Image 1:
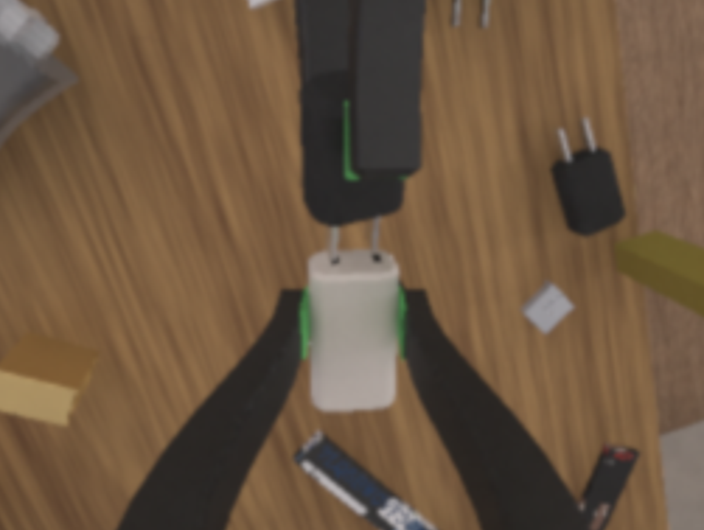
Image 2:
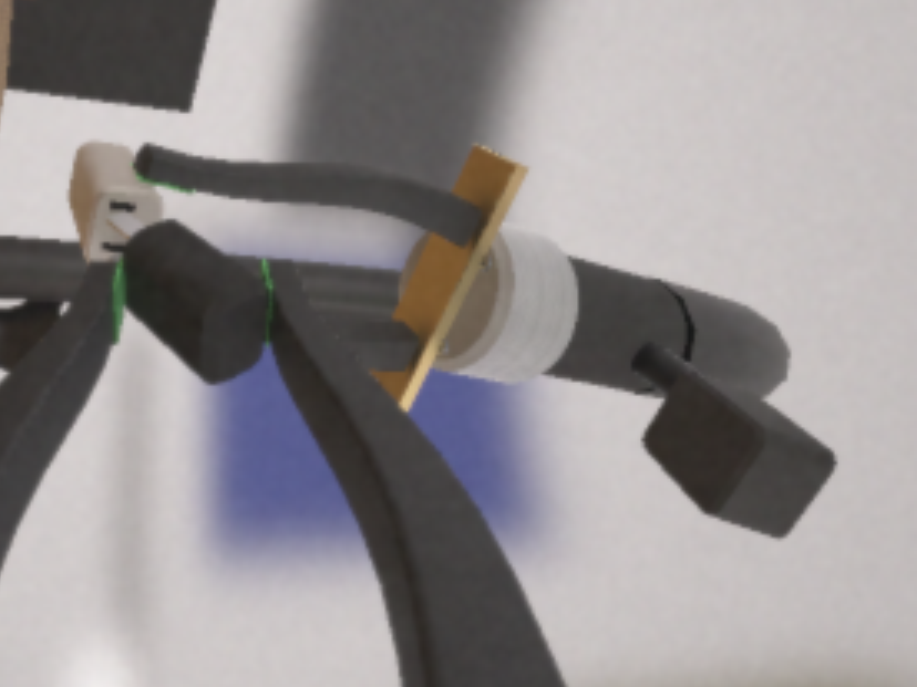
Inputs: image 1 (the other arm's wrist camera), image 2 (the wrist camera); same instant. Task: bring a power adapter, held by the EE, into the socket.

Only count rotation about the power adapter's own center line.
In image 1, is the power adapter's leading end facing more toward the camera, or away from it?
away
